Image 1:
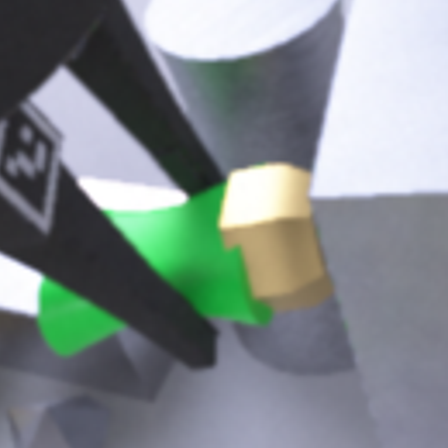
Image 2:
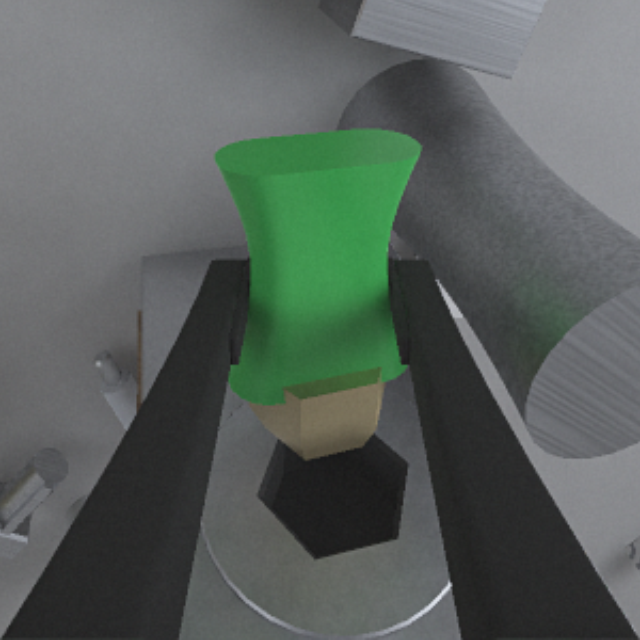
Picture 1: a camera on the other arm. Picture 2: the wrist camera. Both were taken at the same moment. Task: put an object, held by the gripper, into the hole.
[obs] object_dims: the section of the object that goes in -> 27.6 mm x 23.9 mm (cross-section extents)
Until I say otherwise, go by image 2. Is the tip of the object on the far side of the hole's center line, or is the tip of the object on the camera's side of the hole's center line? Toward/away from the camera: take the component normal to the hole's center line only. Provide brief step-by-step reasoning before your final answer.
Image 2: tip at (319, 415), hole at (335, 478)
Image 1: tip at (329, 231), hole at (367, 193)
Let g be the gap along the axis, d the offset away from image 2's camera, and s the offset to the right in image 2
s ≈ -4.2 mm
In image 2 it looks 10.1 mm out along the axis: 0.59 g + 0.81 d + 0.02 s = 10.1
In image 1 it looks 7.3 mm out along the axis: 0.98 g - 0.18 d - 0.08 s = 7.3
Solving: g = 8.3 mm, d = 6.5 mm
=> Far side

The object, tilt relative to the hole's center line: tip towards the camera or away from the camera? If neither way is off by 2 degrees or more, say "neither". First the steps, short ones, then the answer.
Tip at (319, 415)
50 mm back along its center line: (319, 178)
If it were straight, that would be at (340, 193)
The difference has a component of 15.5 px away from the camera
At about 3.01 px/mm, that's 15.5 / 3.01 = 5.1 mm
Its rear end leans asin(5.1 / 50) = 6° that way, so its tip points towards the camera
=> Towards

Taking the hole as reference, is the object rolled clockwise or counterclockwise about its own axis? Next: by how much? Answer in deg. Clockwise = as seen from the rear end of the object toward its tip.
Counterclockwise, 1 degree

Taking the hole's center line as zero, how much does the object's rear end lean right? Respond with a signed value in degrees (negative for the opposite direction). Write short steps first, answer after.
Tip at (319, 415)
50 mm back along its center line: (319, 178)
If it were straight, that would be at (340, 193)
The difference has a component of 23.0 px left
At about 6.05 px/mm, that's 23.0 / 6.05 = 3.8 mm
Its rear end leans asin(3.8 / 50) = 4° that way, so its tip points right
=> -4

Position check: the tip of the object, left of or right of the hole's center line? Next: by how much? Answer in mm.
Left, 4.2 mm

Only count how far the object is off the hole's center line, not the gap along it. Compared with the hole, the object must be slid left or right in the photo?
Right
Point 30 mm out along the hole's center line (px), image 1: (208, 202)
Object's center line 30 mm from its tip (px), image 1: (182, 256)
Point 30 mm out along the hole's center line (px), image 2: (348, 360)
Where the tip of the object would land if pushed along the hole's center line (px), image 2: (317, 444)
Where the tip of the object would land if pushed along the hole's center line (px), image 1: (373, 229)
